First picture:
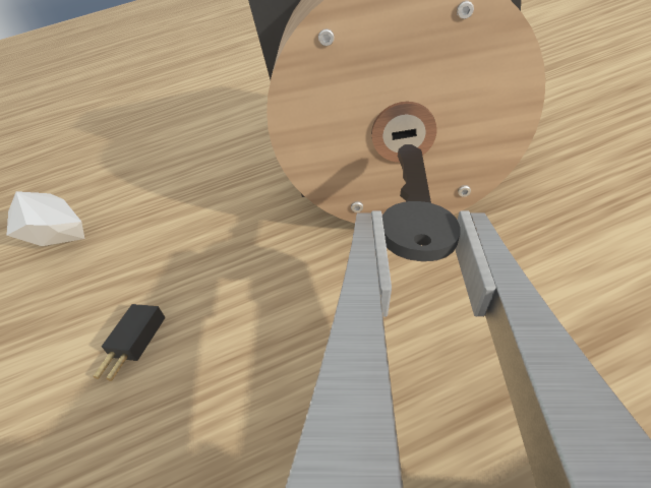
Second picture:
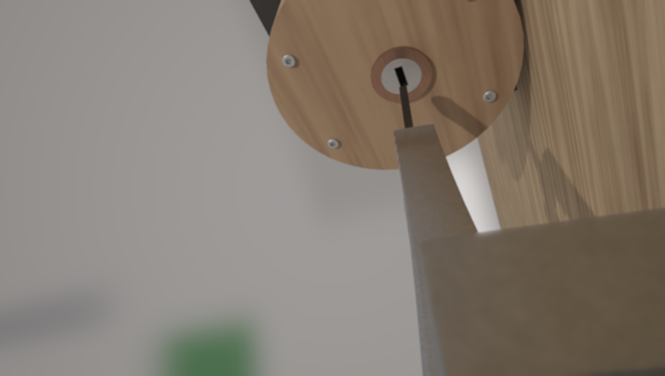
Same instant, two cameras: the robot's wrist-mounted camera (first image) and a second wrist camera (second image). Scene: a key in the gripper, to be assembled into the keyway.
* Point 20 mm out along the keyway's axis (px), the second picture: [405, 111]
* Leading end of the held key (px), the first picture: [407, 147]
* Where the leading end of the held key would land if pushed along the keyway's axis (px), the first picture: [404, 134]
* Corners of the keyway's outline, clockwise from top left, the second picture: [393, 68], [401, 65], [408, 85], [400, 87]
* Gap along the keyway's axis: 8.5 mm
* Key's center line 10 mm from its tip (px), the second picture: [406, 109]
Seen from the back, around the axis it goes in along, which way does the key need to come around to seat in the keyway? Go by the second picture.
Counterclockwise
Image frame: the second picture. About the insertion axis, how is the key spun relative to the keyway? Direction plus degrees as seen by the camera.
CW 11°
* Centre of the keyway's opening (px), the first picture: [404, 134]
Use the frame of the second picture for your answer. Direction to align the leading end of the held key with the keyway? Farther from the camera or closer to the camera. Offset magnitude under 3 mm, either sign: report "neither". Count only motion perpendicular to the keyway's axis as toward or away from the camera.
neither
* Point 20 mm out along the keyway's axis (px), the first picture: [412, 167]
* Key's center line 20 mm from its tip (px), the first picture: [413, 185]
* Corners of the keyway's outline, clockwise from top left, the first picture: [391, 132], [416, 128], [416, 136], [392, 140]
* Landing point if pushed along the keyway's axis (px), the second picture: [401, 76]
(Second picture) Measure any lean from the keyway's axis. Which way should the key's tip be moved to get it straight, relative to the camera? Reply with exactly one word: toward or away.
away
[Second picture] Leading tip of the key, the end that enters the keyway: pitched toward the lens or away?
Toward the lens
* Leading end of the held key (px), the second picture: [403, 90]
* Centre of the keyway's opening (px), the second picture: [401, 76]
